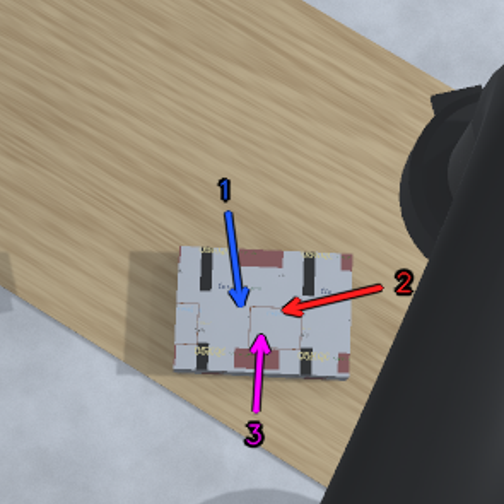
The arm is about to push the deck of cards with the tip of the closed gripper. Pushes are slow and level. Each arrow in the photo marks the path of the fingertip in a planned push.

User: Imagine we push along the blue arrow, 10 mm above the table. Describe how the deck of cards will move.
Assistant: It slides, and turns counterclockwise by about 25° (seen from above).
